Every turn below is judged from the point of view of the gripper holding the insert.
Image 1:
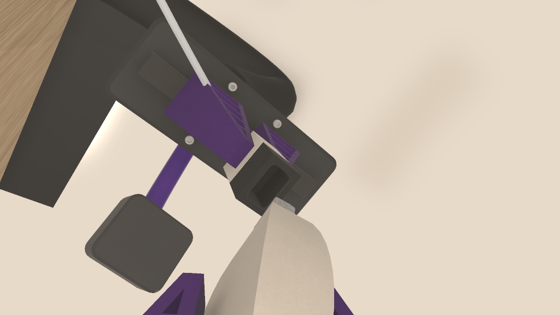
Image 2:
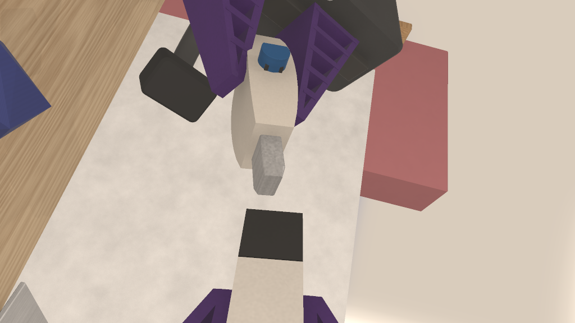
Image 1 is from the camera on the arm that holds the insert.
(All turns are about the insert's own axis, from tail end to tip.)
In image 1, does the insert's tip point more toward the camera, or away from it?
away

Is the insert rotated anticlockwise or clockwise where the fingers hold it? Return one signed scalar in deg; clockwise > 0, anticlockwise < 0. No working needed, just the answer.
26.4
